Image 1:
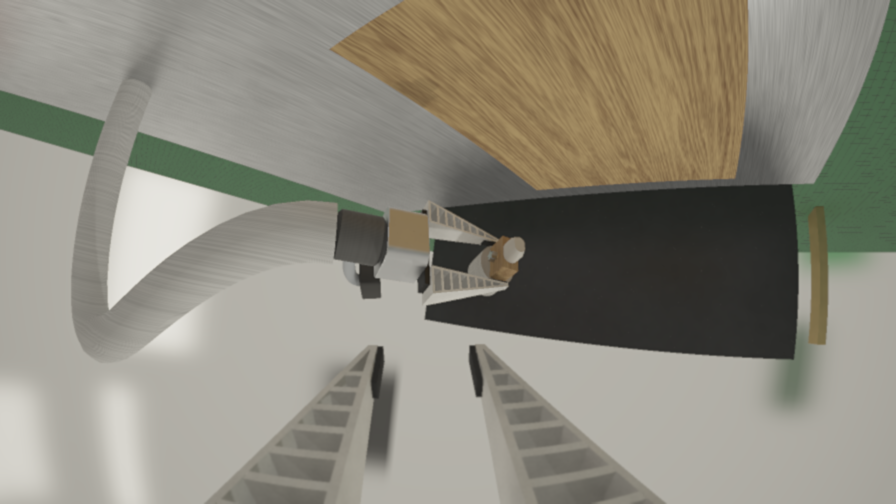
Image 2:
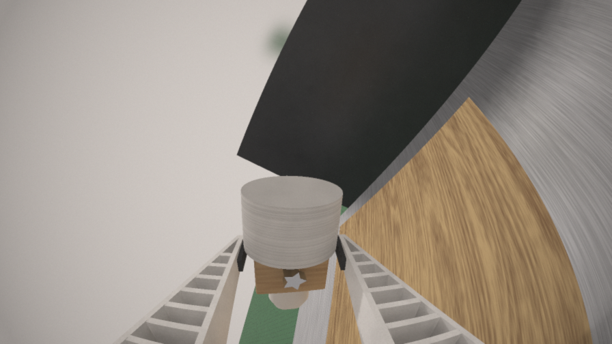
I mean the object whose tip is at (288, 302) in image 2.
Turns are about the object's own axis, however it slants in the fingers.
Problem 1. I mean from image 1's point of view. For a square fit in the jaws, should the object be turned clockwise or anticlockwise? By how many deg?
anticlockwise, 8 deg
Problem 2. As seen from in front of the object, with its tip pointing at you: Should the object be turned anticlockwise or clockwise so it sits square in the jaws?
anticlockwise
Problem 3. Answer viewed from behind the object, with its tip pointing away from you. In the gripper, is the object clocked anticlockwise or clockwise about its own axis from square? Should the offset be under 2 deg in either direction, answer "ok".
anticlockwise
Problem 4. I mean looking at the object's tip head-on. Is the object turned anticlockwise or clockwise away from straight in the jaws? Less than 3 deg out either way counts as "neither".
clockwise
